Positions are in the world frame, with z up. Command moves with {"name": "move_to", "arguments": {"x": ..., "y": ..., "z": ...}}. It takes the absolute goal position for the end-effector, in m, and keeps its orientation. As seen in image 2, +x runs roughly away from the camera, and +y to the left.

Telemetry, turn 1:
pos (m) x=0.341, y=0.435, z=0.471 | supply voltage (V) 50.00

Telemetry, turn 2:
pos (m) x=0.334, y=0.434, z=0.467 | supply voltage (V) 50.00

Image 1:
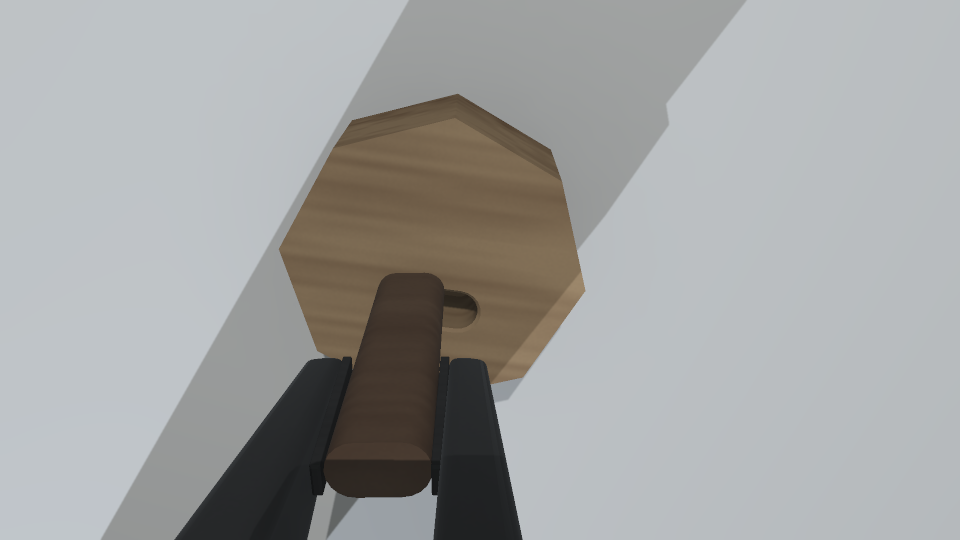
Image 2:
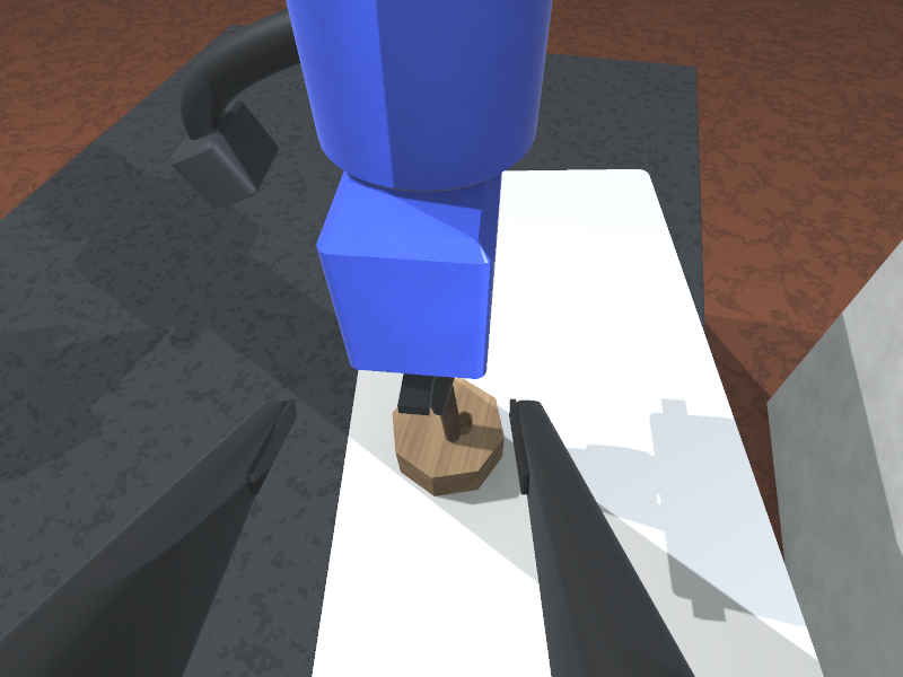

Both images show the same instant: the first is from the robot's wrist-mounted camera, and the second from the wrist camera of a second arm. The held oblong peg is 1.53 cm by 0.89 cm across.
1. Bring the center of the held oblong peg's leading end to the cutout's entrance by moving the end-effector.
{"name": "move_to", "arguments": {"x": 0.341, "y": 0.428, "z": 0.465}}
